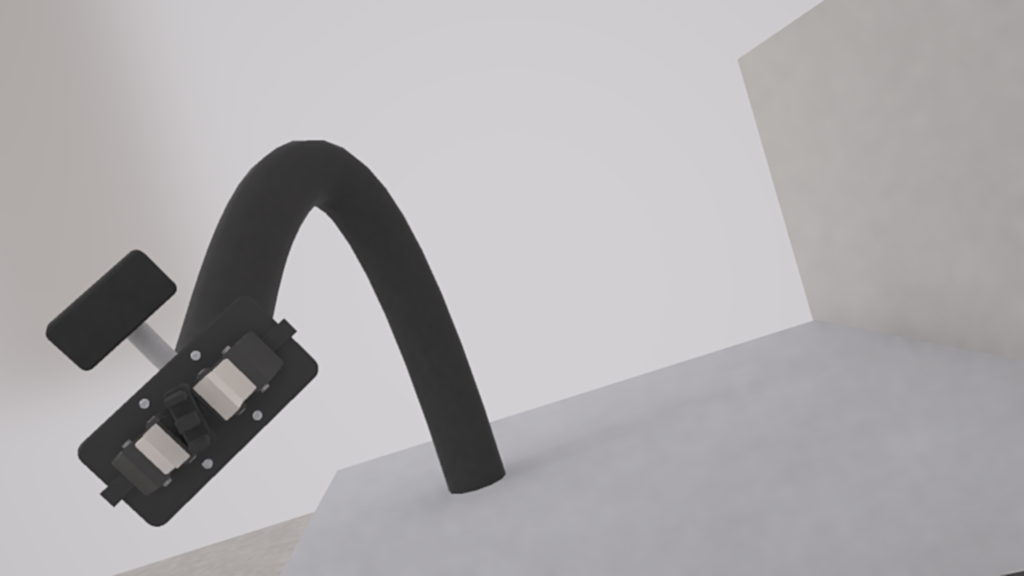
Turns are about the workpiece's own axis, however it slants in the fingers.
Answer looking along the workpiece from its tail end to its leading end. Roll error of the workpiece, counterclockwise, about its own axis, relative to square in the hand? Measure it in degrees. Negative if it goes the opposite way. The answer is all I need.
+17
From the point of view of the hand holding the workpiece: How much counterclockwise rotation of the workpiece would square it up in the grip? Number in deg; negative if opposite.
-17
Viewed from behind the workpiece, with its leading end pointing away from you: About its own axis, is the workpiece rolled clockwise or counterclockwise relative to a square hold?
counterclockwise
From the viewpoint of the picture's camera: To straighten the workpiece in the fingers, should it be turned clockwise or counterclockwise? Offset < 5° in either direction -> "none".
counterclockwise
